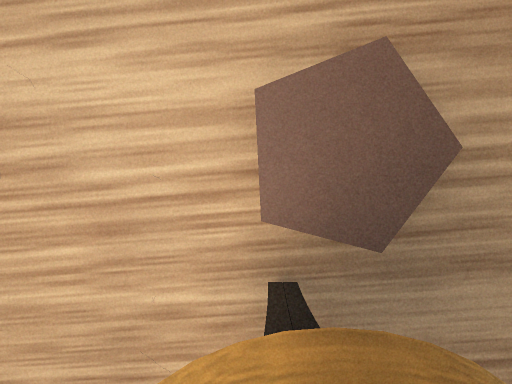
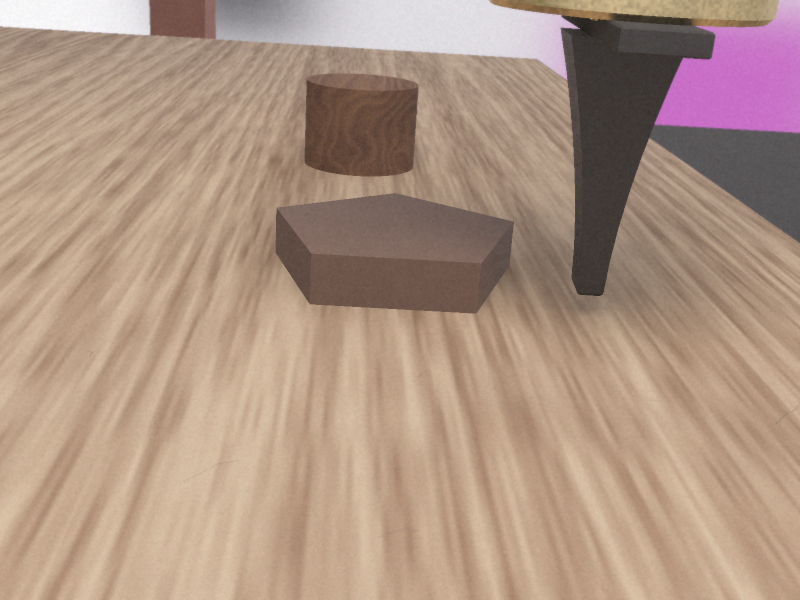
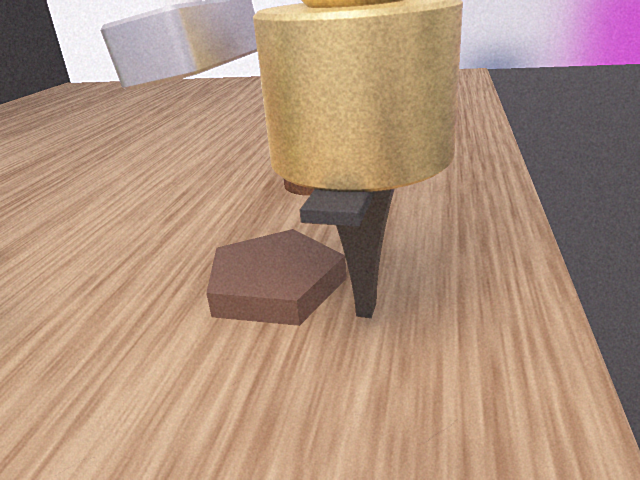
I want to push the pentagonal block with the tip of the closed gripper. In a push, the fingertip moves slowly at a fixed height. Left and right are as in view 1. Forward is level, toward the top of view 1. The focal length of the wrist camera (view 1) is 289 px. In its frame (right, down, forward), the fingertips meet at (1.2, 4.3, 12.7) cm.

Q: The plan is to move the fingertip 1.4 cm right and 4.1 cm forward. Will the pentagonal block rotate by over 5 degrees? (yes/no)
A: no

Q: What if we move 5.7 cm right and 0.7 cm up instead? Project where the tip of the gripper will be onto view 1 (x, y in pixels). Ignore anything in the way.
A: (420, 297)
